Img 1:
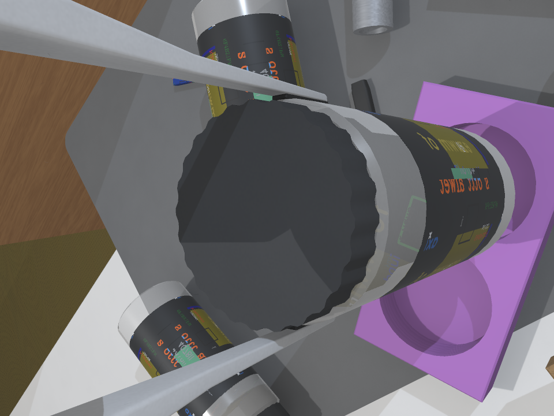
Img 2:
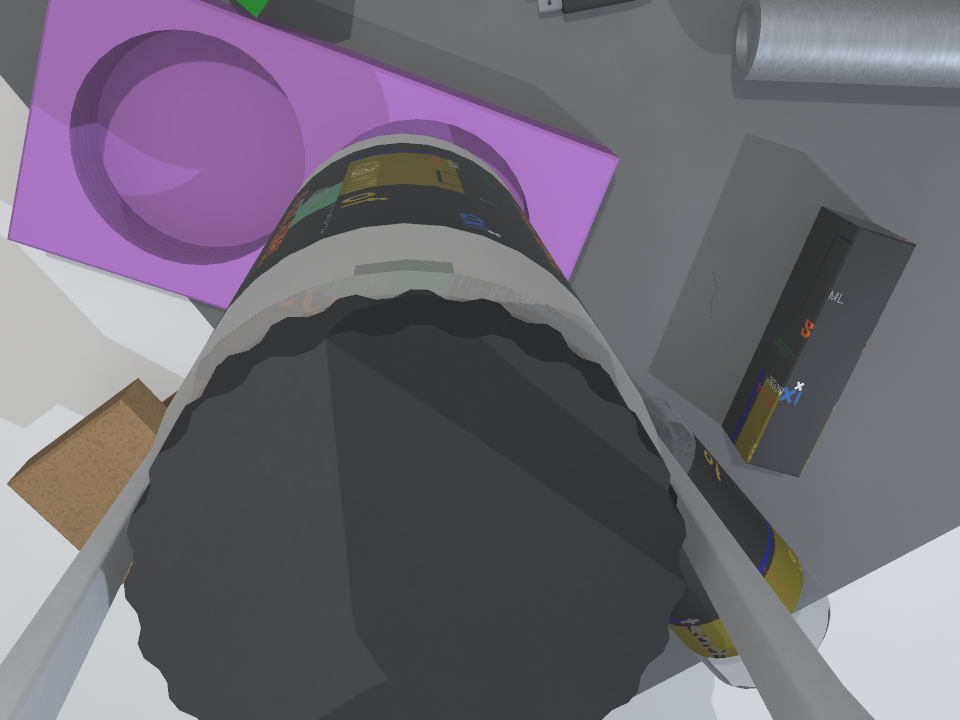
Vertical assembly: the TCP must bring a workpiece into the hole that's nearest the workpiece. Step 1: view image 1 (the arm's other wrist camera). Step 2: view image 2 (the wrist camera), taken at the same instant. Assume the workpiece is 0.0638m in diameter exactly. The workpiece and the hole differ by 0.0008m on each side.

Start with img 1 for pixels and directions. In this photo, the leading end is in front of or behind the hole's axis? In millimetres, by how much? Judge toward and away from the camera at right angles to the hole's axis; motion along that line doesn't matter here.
Behind, 1.9 mm
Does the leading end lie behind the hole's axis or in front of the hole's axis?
Behind
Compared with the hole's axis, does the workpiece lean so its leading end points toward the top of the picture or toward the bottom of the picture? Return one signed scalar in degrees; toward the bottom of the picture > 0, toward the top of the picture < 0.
3
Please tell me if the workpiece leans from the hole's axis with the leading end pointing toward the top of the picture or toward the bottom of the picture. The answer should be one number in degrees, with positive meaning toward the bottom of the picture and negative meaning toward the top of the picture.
3
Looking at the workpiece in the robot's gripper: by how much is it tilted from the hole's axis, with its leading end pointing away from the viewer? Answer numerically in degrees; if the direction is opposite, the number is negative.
0
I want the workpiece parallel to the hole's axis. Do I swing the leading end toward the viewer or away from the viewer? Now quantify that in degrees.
0°
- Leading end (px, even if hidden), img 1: (445, 195)
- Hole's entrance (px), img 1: (468, 184)
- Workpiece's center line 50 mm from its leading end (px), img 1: (401, 200)
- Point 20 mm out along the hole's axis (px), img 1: (456, 187)
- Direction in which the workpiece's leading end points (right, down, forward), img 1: [0.61, -0.06, 0.79]
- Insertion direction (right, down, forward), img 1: [0.60, -0.11, 0.79]
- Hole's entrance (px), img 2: (419, 233)
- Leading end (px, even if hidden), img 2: (405, 259)
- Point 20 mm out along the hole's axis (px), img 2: (417, 251)
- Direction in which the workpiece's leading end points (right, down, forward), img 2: [-0.08, -0.36, 0.93]
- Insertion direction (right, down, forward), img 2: [-0.04, -0.38, 0.93]
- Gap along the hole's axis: 33.1 mm
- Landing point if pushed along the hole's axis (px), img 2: (410, 228)
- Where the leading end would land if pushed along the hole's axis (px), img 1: (465, 189)
